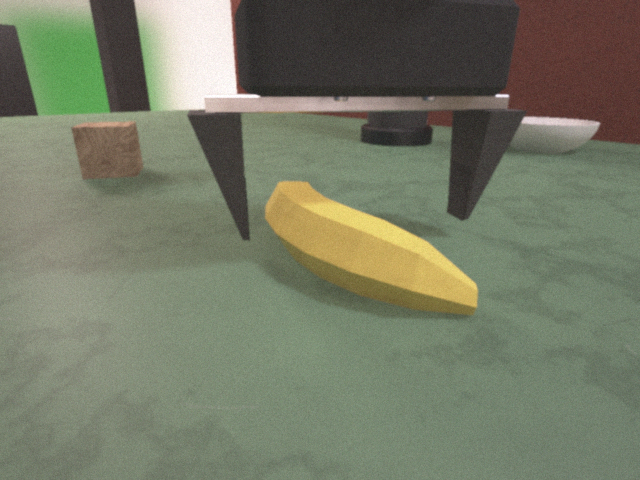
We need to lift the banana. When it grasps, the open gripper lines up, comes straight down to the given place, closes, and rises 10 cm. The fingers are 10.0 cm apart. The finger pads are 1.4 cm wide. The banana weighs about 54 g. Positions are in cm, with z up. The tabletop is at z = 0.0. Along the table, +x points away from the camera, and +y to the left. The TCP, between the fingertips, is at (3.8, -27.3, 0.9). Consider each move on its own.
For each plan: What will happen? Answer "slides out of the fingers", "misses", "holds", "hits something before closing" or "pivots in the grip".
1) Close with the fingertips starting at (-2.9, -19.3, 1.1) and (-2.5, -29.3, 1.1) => hits something before closing
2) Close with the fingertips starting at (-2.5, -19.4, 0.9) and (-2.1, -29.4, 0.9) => hits something before closing
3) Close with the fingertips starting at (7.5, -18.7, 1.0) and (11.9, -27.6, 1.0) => misses
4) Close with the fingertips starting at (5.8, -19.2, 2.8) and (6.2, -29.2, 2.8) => misses
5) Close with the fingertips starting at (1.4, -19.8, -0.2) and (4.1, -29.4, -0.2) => hits something before closing
